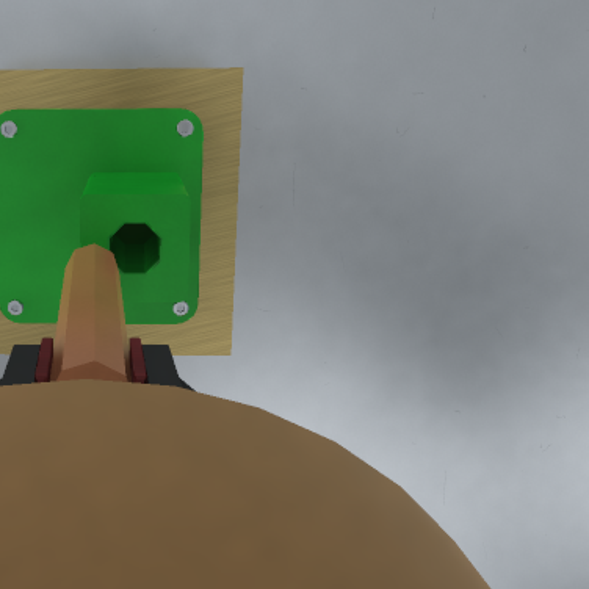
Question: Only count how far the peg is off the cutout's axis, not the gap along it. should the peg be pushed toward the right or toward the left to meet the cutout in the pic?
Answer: toward the right

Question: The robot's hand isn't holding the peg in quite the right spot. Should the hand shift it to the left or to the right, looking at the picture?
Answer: It should shift it to the right.

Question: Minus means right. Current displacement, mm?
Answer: 10.2 mm

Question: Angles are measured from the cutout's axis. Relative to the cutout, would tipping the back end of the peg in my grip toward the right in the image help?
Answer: No

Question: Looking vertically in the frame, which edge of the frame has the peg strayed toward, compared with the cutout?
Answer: The bottom edge
